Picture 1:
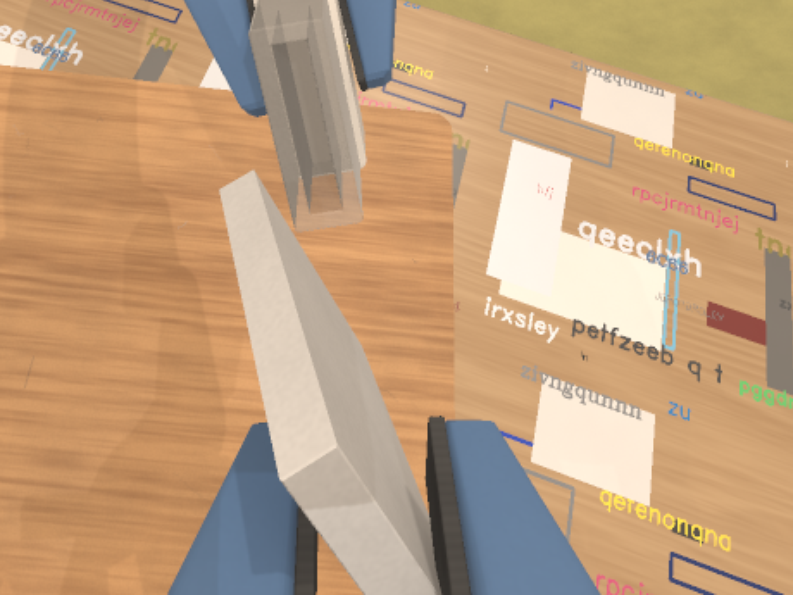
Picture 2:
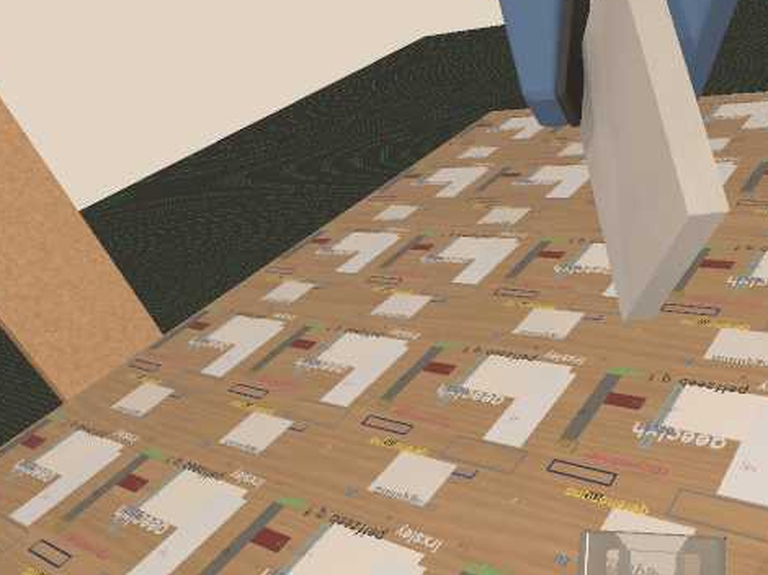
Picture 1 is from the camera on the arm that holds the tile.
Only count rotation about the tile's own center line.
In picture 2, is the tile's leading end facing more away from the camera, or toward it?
toward
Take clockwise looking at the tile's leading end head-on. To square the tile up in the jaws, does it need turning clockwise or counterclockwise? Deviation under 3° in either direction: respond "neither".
counterclockwise
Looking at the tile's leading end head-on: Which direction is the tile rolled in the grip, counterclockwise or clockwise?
clockwise
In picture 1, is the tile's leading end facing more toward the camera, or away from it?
away
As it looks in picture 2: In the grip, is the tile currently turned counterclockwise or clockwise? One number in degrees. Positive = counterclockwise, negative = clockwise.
-25.8
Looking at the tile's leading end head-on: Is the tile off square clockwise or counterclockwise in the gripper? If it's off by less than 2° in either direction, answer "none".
clockwise
